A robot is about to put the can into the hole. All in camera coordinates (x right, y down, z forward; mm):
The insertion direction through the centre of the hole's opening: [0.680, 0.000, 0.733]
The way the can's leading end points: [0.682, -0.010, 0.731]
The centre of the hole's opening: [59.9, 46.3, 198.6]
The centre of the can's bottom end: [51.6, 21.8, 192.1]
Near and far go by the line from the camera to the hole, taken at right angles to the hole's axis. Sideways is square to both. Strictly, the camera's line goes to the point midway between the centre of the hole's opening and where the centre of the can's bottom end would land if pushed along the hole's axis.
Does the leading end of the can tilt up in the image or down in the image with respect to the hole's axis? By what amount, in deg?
0°
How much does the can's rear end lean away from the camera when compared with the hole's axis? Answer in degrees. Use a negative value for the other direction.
0
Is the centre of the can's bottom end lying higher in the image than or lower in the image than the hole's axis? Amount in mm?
24 mm higher
